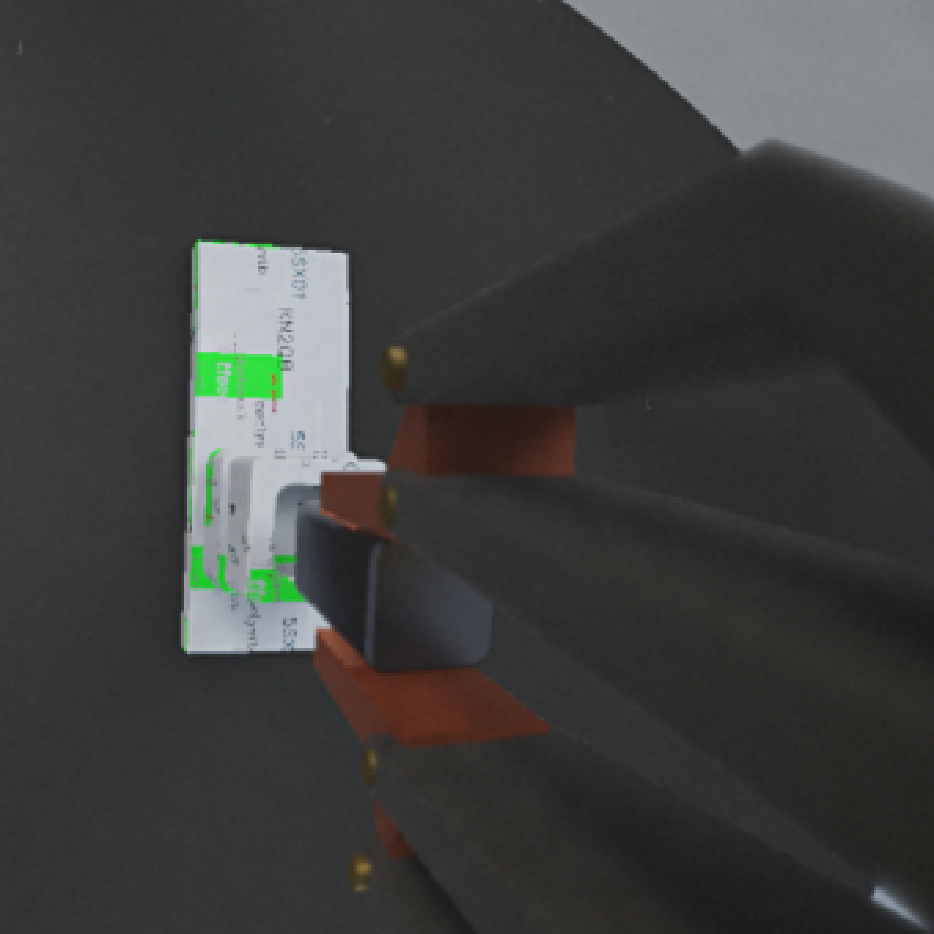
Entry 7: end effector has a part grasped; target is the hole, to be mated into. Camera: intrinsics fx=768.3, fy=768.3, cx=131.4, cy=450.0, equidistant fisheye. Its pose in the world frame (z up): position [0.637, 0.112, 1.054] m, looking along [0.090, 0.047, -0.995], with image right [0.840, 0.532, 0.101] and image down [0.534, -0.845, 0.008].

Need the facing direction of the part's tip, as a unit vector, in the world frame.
[0.07, 0.08, -0.99]
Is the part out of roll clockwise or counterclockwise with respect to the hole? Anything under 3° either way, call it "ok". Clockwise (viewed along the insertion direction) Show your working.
Across its tip, its midline runs from (340, 593) to (343, 502)
Matched to the hole, that would run from (339, 593) to (344, 502)
So it's rolled about 1° counterclockwise
Final answer: ok
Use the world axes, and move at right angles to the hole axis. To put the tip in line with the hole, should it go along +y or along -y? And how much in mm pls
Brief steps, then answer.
Move toward the bottom of the picture ≈ -1.7 mm, along [0.23, -0.97, 0.00]
Move to the far side ≈ 1.4 mm, along [0.97, 0.23, 0.00]
y: -1.7 × -0.97 + 1.4 × 0.23 = 2.0 mm
Final answer: 2.0 mm +y
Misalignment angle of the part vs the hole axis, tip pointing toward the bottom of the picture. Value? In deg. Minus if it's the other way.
-3
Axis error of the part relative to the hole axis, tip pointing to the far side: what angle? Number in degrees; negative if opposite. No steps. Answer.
5
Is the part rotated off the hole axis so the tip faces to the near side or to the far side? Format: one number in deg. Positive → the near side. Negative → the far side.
-5
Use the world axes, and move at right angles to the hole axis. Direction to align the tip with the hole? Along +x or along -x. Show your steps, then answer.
Move toward the bottom of the picture ≈ -1.7 mm, along [0.23, -0.97, 0.00]
Move to the far side ≈ 1.4 mm, along [0.97, 0.23, 0.00]
x: -1.7 × 0.23 + 1.4 × 0.97 = 1.0 mm
Final answer: +x
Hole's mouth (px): (319, 531)
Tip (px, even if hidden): (342, 548)
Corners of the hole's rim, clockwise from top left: (277, 485), (362, 486), (358, 576), (273, 577)
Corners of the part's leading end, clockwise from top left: (299, 503), (386, 502), (382, 591), (296, 594)
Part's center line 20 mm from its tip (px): (373, 567)
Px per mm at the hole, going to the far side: 4.2
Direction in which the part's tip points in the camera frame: [0.00, -0.04, 1.00]
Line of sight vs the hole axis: 21°
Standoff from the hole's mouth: 19.0 mm
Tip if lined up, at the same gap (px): (351, 542)
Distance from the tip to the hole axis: 2.2 mm
